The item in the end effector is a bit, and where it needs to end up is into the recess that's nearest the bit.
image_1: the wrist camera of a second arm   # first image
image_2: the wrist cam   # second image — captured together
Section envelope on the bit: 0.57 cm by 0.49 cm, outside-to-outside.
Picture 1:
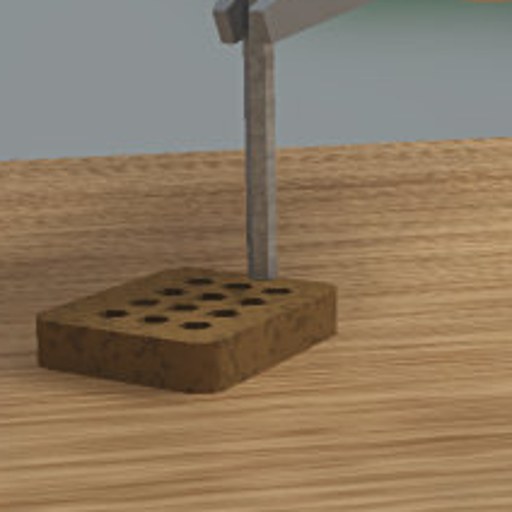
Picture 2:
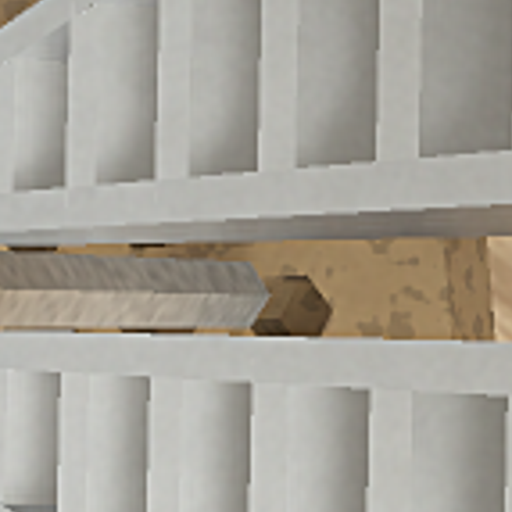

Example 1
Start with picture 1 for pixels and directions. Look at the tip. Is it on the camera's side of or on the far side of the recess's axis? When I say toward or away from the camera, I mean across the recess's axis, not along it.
Camera's side
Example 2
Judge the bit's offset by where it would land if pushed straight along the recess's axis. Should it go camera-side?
No.
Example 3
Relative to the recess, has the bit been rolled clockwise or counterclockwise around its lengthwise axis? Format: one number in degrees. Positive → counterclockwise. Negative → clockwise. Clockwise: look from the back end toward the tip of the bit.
-5.5
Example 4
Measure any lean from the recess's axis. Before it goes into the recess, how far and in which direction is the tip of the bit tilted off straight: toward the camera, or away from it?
1.8° away from the camera
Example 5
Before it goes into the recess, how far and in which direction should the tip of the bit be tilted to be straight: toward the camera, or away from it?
1.8° toward the camera
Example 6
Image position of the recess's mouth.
(276, 291)
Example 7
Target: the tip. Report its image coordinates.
(262, 278)
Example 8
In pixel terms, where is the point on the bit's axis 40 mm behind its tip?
(258, 68)
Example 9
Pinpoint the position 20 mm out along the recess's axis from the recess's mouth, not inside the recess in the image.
(275, 188)
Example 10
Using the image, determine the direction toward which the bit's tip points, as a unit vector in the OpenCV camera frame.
[0.03, 0.98, 0.17]
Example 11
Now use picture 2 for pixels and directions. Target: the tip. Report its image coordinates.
(232, 294)
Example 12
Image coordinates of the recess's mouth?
(287, 313)
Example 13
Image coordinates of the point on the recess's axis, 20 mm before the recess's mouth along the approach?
(167, 307)
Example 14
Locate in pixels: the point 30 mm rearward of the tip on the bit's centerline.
(27, 290)
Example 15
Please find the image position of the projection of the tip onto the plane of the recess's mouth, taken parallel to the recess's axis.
(249, 296)
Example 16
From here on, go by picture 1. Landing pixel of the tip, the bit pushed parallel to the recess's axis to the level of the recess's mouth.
(262, 293)
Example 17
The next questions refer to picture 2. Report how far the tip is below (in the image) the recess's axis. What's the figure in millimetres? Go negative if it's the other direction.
-1.2
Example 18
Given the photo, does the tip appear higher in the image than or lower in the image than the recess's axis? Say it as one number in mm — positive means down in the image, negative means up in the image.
-1.2
